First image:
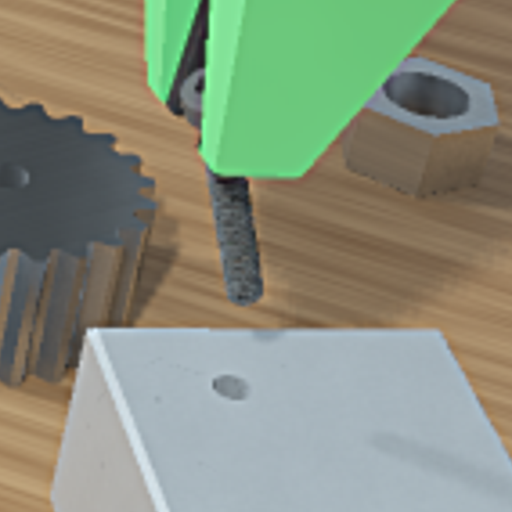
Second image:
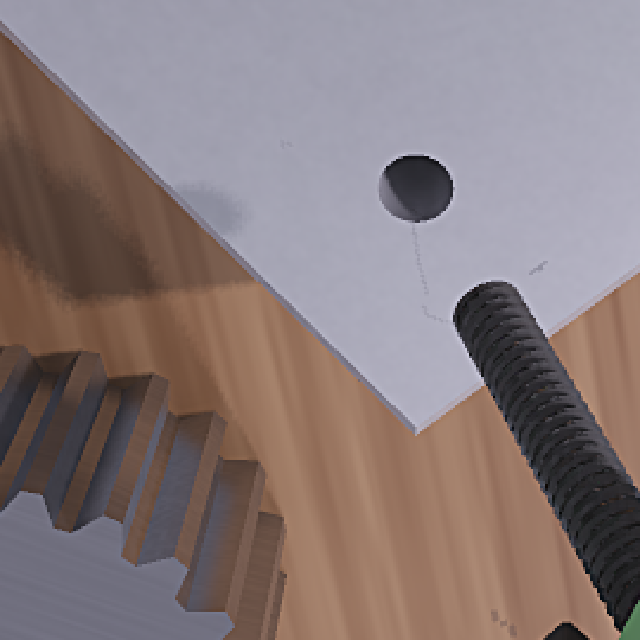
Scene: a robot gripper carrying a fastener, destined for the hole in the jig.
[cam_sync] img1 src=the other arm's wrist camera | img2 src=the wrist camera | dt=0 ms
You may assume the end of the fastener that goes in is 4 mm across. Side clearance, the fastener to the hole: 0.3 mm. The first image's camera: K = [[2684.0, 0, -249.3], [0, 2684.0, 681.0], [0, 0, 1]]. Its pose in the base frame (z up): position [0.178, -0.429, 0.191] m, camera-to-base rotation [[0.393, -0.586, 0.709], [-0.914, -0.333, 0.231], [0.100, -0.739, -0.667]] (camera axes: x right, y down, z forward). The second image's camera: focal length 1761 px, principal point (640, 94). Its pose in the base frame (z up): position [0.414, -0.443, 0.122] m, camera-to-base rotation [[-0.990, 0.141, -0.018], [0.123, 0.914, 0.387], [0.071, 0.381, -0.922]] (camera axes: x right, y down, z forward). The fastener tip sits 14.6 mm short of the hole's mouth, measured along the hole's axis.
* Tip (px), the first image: (245, 293)
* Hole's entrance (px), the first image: (232, 387)
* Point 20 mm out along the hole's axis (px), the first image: (274, 232)
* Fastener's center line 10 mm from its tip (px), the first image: (234, 226)
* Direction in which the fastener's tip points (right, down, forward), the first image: [0.25, 0.57, 0.78]
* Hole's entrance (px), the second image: (415, 188)
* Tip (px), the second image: (486, 308)
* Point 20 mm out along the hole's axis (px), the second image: (397, 360)
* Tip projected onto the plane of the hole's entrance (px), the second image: (488, 189)
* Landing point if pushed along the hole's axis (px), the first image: (215, 405)
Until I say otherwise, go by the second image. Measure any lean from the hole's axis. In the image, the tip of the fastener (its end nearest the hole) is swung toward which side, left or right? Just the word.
left
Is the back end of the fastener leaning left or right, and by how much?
Right, 22°
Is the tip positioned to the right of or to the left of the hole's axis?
Right
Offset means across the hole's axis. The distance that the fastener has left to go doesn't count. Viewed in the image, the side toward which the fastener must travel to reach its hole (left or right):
Left
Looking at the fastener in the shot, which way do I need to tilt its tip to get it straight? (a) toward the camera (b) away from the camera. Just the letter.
b
